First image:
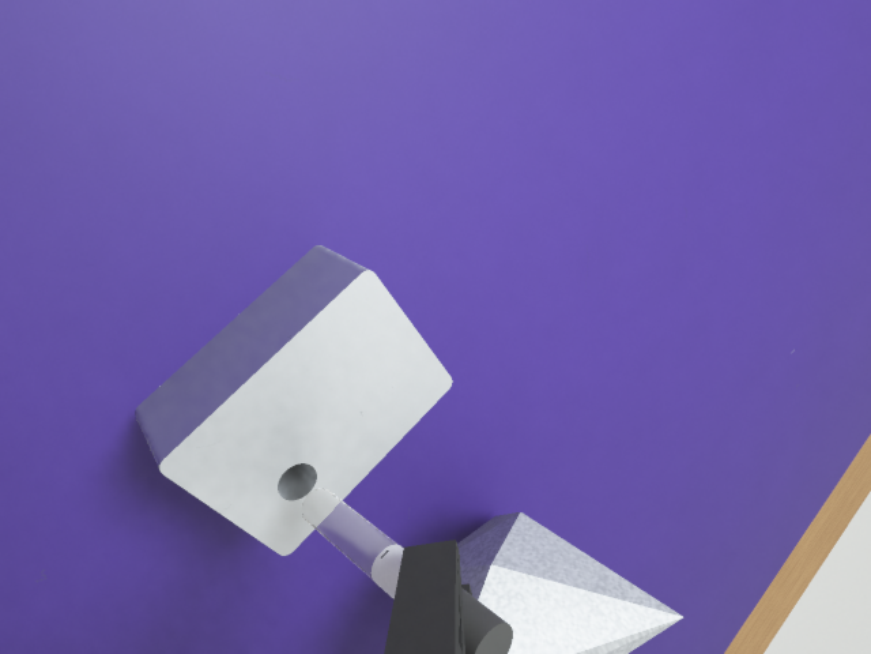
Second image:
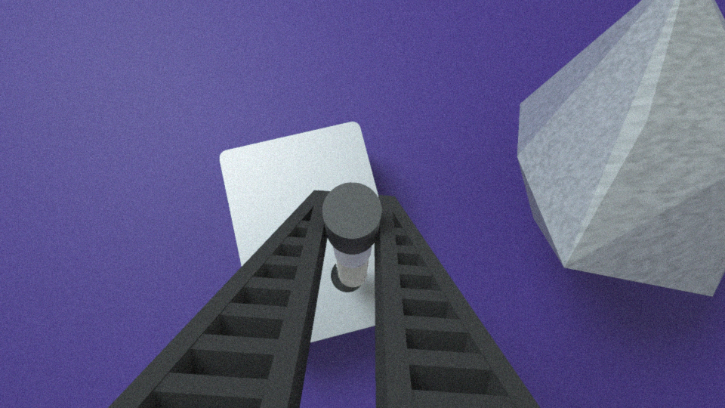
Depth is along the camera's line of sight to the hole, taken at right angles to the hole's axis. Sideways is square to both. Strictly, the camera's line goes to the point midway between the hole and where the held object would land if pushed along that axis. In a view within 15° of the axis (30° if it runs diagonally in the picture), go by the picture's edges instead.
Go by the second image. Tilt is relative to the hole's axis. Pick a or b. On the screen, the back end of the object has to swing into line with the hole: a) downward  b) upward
a
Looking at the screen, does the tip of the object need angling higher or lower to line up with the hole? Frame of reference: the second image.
Higher
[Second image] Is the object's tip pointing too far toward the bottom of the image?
Yes
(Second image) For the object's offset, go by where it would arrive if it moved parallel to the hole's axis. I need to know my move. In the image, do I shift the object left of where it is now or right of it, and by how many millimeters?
Left of it, 2 mm
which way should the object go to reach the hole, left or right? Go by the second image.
left
